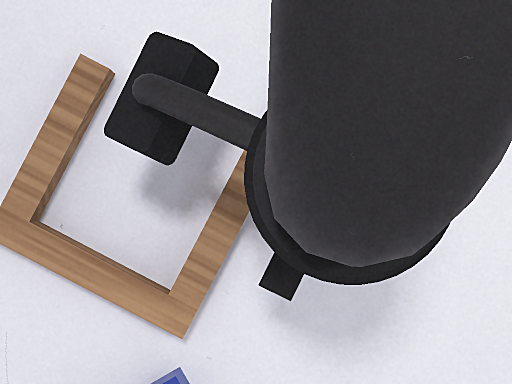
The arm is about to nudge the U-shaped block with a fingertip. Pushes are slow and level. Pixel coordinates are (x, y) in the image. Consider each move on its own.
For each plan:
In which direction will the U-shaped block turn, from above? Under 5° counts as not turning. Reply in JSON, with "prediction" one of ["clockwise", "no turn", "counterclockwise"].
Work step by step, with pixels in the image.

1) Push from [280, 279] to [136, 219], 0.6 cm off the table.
Center of mass: [123, 216]
Looking along the push, its line passes 0.1 cm right of the center of mass.
That leaves almost no lever to turn it.
Answer: {"prediction": "no turn"}

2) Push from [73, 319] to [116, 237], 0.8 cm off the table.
Center of mass: [123, 216]
Looking along the push, its line passes 0.2 cm right of the center of mass.
That leaves almost no lever to turn it.
Answer: {"prediction": "no turn"}

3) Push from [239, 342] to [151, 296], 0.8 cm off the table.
Center of mass: [123, 216]
Looking along the push, its line passes 3.2 cm left of the center of mass.
Pushing on the left turns it clockwise.
Answer: {"prediction": "clockwise"}
